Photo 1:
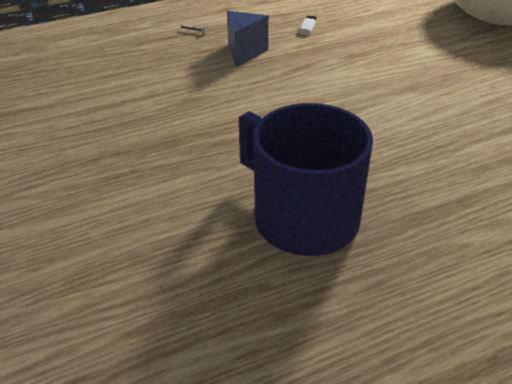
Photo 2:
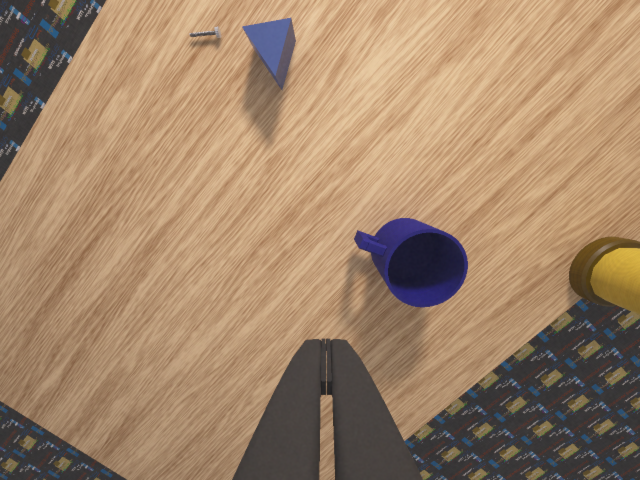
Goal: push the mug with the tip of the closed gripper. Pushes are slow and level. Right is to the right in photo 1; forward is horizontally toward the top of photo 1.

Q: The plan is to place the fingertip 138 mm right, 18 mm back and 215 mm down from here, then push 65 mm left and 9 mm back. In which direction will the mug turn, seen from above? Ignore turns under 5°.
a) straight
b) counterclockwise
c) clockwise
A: b
